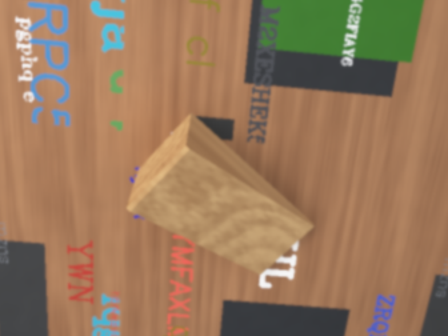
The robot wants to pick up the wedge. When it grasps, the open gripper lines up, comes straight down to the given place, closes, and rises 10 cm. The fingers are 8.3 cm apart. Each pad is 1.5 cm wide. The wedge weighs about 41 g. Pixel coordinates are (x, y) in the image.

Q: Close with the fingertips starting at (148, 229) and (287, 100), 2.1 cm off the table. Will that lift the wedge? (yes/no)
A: yes
